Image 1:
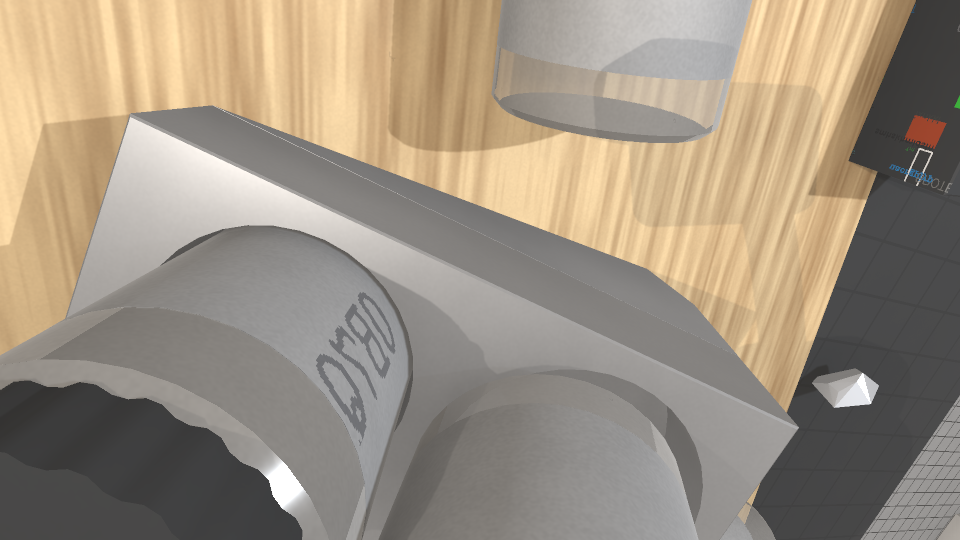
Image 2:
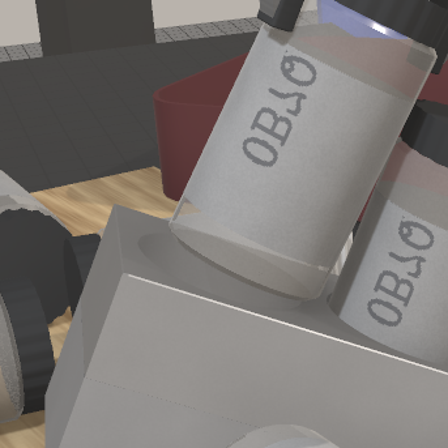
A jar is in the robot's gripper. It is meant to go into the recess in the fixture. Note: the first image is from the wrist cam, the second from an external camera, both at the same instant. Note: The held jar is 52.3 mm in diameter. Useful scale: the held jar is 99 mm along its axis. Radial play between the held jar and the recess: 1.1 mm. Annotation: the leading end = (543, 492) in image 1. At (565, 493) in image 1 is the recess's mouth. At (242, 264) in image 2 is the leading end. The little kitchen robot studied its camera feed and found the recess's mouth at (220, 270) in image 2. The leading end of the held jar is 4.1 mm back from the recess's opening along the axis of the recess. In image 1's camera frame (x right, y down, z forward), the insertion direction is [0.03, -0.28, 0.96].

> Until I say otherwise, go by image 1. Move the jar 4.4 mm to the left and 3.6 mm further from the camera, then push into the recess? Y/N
No. That move goes the wrong way. Tilt the jar's rear end 6 degrees to the right, pivoting on its leading end. Move the jar 4.4 mm to the right and 3.6 mm further from the camera. Then slide it straight in.
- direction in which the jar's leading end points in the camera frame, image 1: [0.13, -0.28, 0.95]
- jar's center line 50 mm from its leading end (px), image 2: (311, 121)
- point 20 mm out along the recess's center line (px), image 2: (242, 212)
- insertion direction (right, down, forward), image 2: [-0.37, 0.89, 0.25]
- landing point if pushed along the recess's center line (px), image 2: (237, 276)
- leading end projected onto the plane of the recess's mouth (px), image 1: (542, 480)
